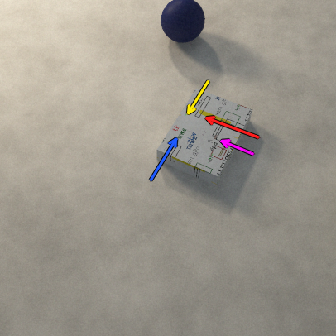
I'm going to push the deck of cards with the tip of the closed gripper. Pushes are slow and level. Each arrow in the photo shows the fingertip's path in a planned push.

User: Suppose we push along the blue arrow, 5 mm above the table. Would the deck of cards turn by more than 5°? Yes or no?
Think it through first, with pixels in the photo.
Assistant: The push goes from [150, 179] to [175, 139].
In the photo, it goes mostly up.
The center of mass is at [205, 134].
The push's line passes left of the center of mass.
Pushing up, left of the center of mass, turns it clockwise.
Answer: Yes
